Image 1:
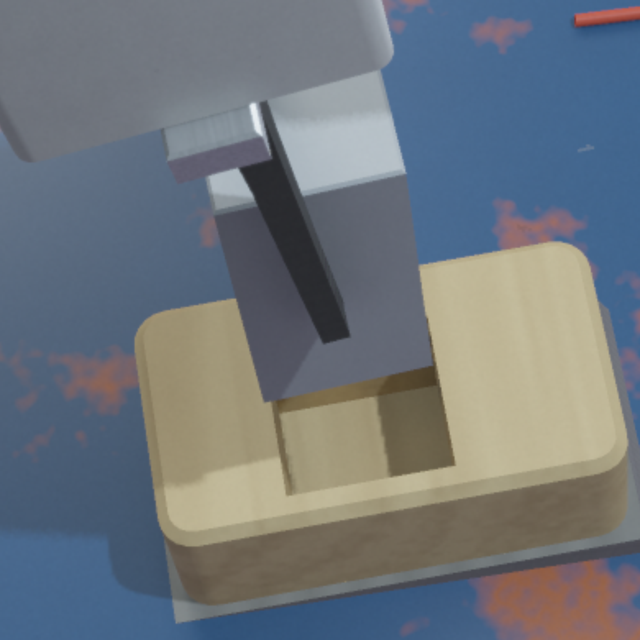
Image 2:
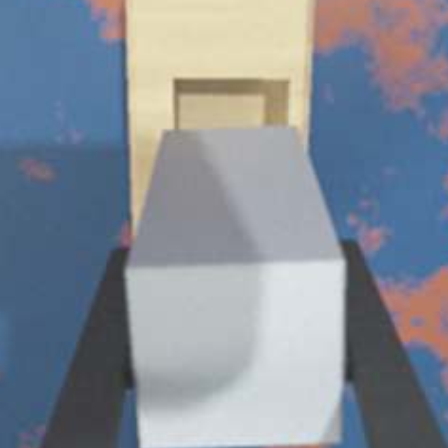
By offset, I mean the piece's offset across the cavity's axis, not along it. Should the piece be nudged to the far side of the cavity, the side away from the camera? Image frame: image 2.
No
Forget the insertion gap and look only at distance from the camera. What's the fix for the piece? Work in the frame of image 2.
Move it toward the camera.
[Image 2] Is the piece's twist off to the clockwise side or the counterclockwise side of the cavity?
counterclockwise
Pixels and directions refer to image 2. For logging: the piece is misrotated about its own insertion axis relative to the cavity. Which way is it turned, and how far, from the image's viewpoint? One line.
counterclockwise 2.7 degrees
